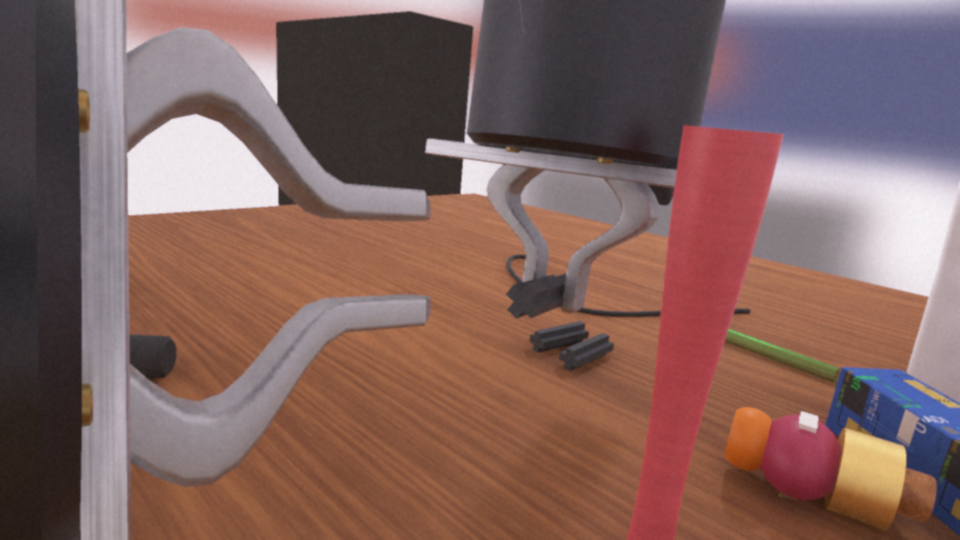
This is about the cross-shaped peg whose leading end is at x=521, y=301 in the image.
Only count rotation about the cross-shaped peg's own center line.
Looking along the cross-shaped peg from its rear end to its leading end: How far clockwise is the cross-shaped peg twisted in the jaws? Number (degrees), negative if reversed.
-29

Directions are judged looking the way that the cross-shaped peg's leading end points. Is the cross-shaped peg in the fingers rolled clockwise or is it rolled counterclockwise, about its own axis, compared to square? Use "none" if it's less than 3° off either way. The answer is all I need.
counterclockwise
